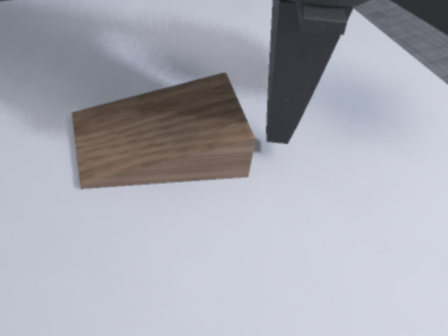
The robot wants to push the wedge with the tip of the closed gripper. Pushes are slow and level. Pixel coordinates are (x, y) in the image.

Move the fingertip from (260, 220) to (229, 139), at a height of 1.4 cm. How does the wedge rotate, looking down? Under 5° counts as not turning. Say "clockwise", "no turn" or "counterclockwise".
counterclockwise
